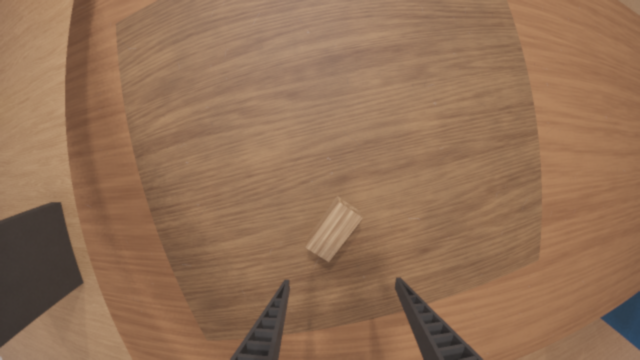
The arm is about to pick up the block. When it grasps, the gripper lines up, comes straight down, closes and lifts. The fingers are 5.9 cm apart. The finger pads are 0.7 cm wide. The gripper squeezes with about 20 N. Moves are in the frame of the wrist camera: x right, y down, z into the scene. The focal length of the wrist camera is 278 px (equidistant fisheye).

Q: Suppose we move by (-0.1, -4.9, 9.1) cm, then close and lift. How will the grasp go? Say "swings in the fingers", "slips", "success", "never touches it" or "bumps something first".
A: never touches it

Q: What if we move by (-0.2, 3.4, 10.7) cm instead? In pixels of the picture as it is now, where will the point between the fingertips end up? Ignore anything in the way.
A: (331, 277)

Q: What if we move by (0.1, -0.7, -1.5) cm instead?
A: (347, 282)

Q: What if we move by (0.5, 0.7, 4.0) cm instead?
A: (345, 273)

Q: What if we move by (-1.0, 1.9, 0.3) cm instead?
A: (325, 312)

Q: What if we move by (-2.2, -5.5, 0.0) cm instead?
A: (303, 185)

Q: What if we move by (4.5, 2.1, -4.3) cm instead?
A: (444, 349)
